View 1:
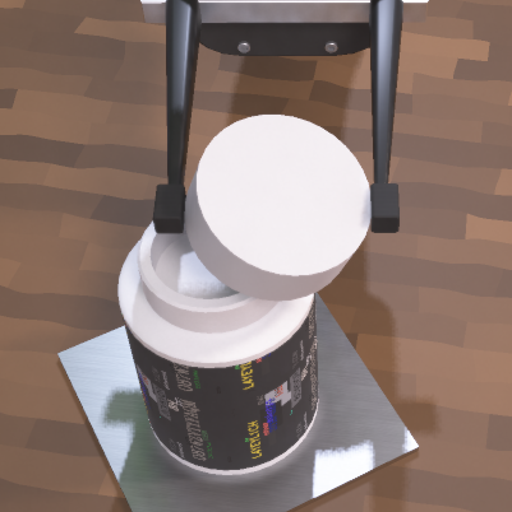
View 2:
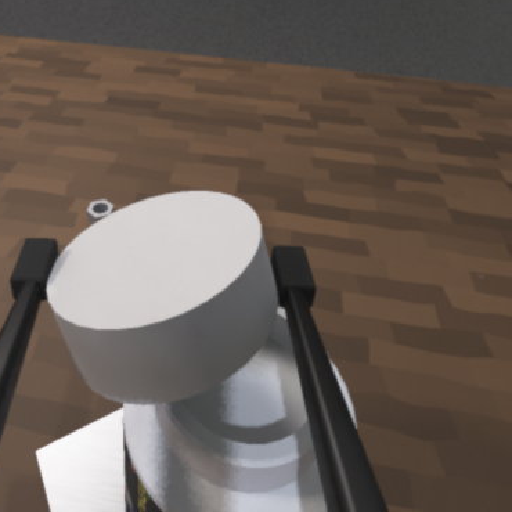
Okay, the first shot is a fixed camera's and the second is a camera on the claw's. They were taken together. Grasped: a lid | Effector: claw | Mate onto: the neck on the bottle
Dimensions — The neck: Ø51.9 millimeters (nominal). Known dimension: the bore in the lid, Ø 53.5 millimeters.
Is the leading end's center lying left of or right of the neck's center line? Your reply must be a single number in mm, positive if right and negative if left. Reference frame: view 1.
20.2
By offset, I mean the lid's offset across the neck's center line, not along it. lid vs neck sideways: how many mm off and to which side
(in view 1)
20.2 mm, right
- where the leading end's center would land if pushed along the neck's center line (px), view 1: (272, 255)
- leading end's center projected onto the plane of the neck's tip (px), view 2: (172, 353)
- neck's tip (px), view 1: (212, 249)
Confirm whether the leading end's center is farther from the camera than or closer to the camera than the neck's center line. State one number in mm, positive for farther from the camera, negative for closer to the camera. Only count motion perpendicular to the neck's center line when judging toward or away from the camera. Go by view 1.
-5.3
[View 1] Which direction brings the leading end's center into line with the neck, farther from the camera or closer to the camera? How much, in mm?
farther, 5.3 mm
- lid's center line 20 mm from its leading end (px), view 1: (285, 194)
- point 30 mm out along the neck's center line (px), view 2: (256, 291)
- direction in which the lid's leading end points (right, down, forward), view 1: [-0.31, 0.40, 0.86]
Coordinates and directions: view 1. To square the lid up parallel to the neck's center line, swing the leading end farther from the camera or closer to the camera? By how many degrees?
closer, 15 degrees
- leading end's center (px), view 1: (269, 221)
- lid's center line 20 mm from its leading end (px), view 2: (154, 250)
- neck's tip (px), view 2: (244, 363)
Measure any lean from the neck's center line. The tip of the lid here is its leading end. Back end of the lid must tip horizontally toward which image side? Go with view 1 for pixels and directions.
Left
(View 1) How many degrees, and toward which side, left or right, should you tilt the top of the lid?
16 degrees, left
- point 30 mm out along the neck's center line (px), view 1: (204, 192)
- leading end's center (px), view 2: (174, 311)
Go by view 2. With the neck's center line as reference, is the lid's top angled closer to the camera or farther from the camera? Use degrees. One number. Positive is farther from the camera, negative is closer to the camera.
10
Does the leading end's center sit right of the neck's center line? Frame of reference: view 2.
no
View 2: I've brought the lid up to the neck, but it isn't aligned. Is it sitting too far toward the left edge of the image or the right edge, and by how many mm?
The left edge, 20.9 mm
